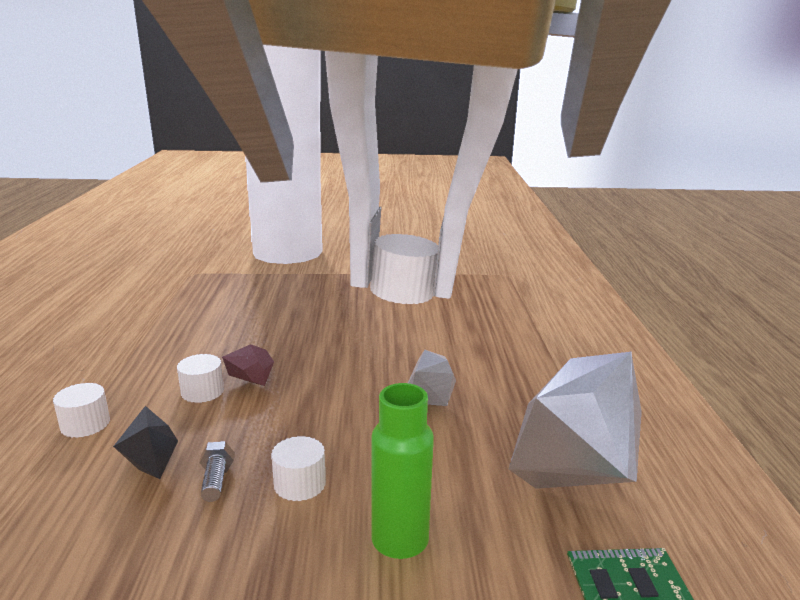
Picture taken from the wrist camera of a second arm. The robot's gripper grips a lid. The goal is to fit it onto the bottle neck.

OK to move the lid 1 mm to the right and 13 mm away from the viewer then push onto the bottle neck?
No. That move goes the wrong way. Tilt the lid's back end 6° to the left, pivoting on its leading end. Move the lid 1 mm to the right and 13 mm toward the viewer. Then push it straight on.
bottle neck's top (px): (403, 395)
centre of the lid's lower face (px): (401, 290)
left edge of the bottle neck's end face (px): (379, 394)
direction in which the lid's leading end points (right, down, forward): [-0.12, 0.90, 0.42]
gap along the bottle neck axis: 33 mm
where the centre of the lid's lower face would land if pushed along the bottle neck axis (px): (400, 374)
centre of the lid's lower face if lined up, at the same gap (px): (405, 306)
